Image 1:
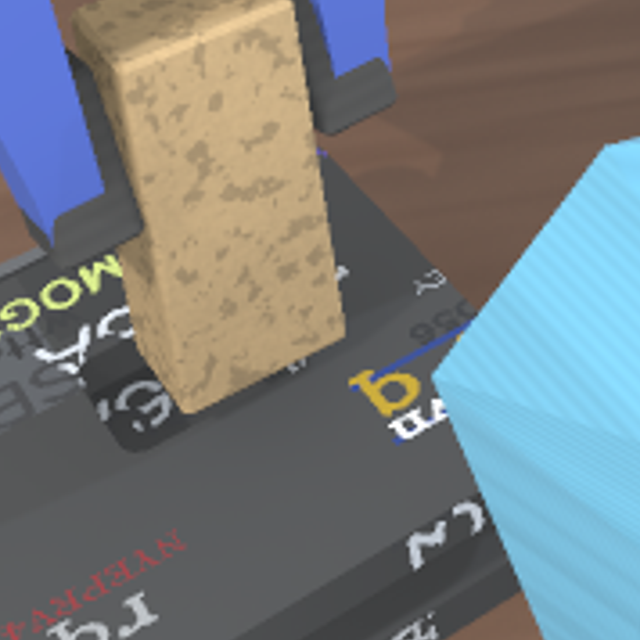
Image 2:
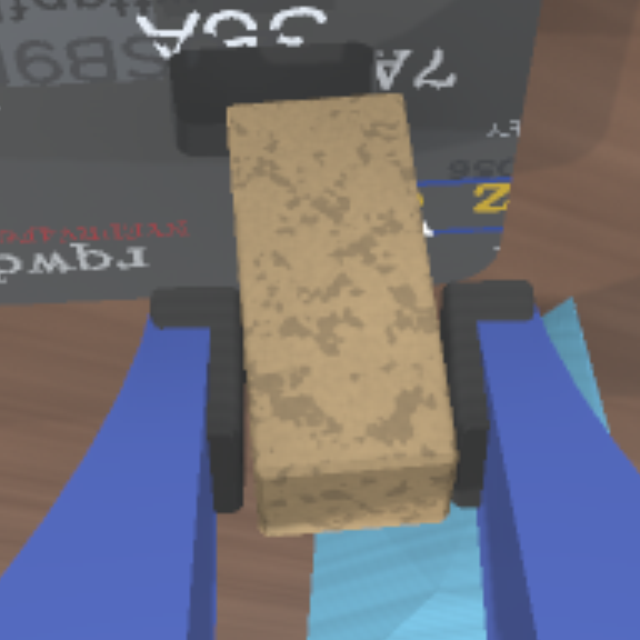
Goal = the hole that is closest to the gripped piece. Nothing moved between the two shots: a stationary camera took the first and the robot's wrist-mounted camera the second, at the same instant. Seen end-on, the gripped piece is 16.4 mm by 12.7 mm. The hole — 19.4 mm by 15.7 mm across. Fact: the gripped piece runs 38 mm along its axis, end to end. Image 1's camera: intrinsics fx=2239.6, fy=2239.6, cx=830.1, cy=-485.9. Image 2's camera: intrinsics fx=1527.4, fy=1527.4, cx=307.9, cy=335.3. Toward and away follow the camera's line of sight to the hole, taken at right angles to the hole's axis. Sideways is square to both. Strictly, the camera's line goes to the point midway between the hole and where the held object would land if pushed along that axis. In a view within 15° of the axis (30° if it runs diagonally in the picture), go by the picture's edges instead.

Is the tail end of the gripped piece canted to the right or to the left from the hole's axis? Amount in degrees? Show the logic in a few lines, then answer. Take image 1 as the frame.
Tip at (242, 344)
30 mm back along its center line: (194, 81)
If it were straight, that would be at (183, 86)
The difference has a component of 12.0 px to the right
At about 11.55 px/mm, that's 12.0 / 11.55 = 1.0 mm
Its tail end leans asin(1.0 / 30) = 2° that way, so its tip points to the left
=> Right, 2°
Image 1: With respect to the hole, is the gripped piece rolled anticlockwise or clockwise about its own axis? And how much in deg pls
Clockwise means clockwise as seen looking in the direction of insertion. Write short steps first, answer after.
Across its tip, its midline runs from (167, 381) to (314, 309)
Matched to the hole, that would run from (167, 381) to (314, 309)
So it's rolled about 0°
=> 0°
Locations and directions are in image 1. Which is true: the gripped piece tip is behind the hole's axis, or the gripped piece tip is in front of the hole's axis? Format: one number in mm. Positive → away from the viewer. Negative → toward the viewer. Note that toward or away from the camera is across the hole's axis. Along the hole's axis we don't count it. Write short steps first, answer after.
Image 1: tip at (242, 344), hole at (195, 362)
Image 2: tip at (315, 137), hole at (273, 102)
Let g be the gap along the axis, d the offset away from image 1's camera, and s the offset to the right in image 1
s ≈ 4.5 mm
In image 1 it looks 0.1 mm out along the axis: 0.77 g + 0.63 d - 0.01 s = 0.1
In image 2 it looks 3.5 mm out along the axis: 0.77 g - 0.62 d + 0.17 s = 3.5
Solving: g = 1.9 mm, d = -2.1 mm
=> -2.1
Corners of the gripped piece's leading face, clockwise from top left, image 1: (144, 349), (289, 279), (340, 339), (191, 414)
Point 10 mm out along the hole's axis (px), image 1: (175, 279)
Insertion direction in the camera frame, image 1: [0.08, 0.92, 0.37]
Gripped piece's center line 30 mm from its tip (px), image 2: (346, 413)
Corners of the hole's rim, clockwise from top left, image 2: (162, 50), (377, 41), (373, 149), (177, 158)
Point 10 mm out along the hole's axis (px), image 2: (277, 187)
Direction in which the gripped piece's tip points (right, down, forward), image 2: [-0.09, -0.85, 0.51]
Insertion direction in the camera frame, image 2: [-0.05, -0.86, 0.51]
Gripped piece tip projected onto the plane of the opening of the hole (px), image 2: (313, 121)
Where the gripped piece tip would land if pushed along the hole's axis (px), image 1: (245, 360)
